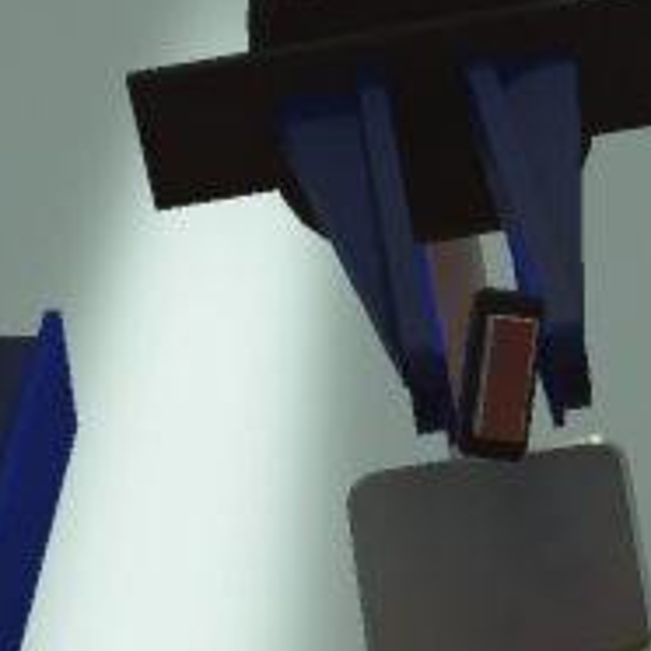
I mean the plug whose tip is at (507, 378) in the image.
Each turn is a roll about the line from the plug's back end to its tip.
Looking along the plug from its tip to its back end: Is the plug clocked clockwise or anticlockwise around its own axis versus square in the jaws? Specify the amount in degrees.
17° clockwise
